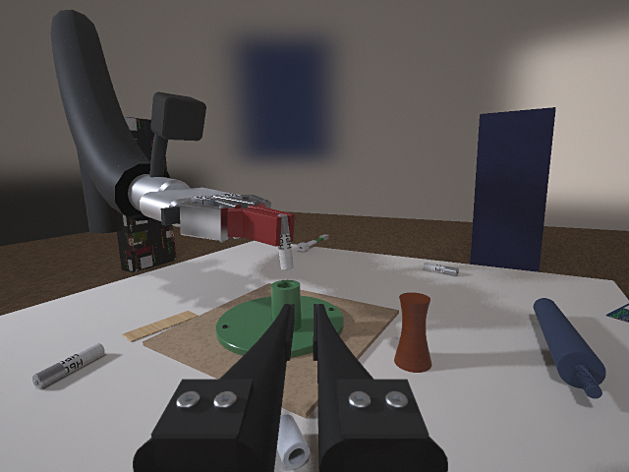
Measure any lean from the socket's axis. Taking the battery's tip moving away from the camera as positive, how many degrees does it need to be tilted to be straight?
5°
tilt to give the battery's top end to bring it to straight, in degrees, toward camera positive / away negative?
+5°
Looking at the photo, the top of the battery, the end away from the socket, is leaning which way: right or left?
left
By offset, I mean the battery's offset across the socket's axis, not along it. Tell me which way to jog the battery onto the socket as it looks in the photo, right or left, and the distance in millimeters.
Left, 2.2 millimeters
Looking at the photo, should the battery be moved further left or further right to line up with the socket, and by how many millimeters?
Further left, 2.2 mm
